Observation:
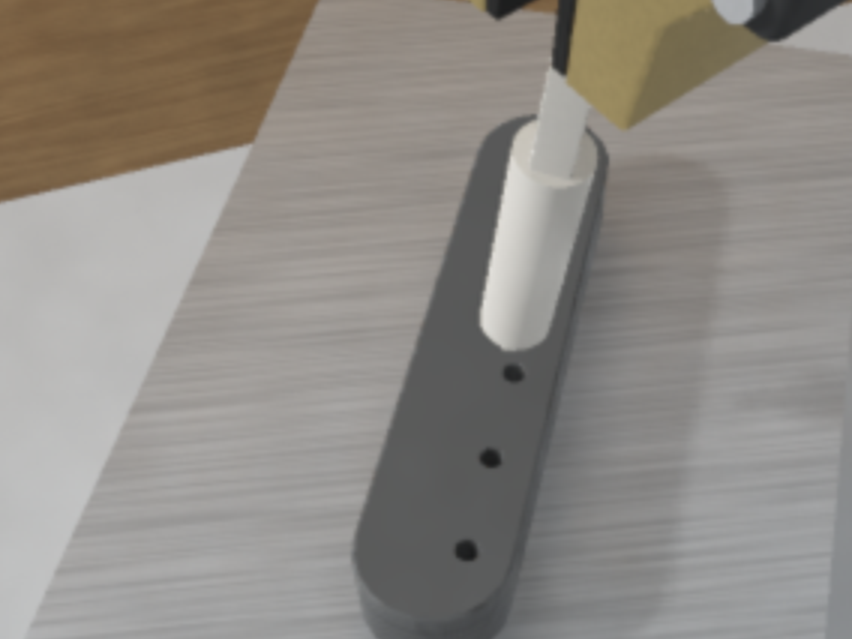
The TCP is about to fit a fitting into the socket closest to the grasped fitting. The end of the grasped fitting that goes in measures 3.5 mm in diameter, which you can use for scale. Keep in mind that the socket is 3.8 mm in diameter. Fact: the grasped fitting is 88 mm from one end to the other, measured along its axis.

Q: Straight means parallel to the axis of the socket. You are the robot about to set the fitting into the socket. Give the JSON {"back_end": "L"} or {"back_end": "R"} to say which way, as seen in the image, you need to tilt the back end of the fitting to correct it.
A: {"back_end": "L"}
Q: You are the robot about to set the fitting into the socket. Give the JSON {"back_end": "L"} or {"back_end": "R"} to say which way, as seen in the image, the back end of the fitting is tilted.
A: {"back_end": "R"}
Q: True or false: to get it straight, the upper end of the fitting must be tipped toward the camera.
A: False
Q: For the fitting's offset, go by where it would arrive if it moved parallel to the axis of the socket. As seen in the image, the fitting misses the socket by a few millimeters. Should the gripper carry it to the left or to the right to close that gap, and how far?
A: To the right, 0.9 mm
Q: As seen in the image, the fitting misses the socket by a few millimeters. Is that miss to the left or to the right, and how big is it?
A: To the left, 0.9 mm
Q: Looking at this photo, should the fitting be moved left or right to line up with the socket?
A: It should be moved right.
